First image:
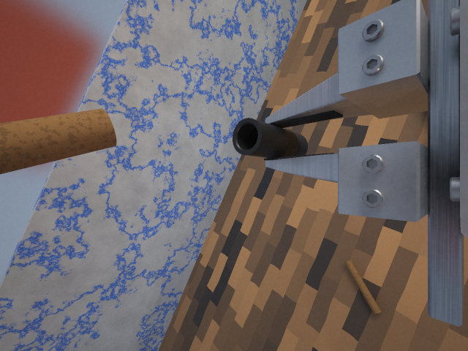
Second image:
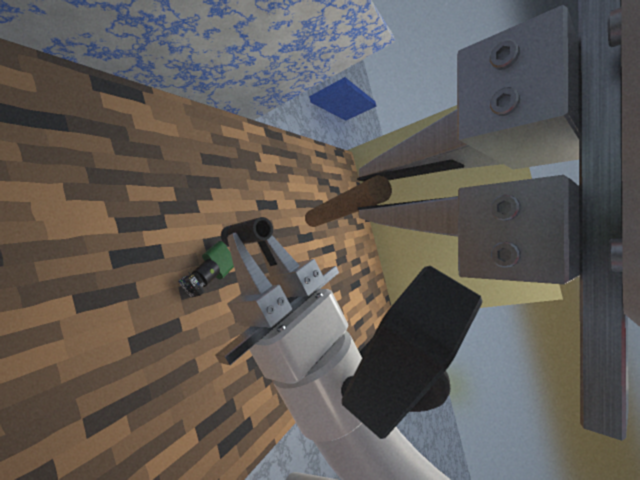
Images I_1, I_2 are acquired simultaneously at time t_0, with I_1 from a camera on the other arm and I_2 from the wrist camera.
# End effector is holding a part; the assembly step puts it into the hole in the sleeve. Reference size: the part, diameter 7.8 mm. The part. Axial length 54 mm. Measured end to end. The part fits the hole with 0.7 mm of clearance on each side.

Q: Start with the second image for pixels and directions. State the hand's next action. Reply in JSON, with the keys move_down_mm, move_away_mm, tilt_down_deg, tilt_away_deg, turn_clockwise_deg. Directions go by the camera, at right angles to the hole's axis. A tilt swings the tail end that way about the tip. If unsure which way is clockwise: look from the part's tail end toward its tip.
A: {"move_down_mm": -0.3, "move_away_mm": 4.4, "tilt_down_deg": 4, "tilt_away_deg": 22, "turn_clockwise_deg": 0}
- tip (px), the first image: (108, 127)
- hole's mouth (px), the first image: (246, 136)
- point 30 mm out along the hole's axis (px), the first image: (173, 120)
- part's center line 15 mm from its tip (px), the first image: (13, 146)
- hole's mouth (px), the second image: (263, 228)
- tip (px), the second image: (313, 218)
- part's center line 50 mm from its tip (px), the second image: (372, 192)
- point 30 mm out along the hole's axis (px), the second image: (298, 220)
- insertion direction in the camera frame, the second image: [-0.70, 0.09, 0.71]
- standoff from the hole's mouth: 45.2 mm
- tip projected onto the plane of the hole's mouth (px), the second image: (256, 230)
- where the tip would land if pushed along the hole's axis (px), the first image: (244, 149)
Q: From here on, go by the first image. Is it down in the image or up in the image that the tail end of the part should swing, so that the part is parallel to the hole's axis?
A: up
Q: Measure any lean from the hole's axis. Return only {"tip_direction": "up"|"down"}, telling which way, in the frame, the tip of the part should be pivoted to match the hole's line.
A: {"tip_direction": "down"}
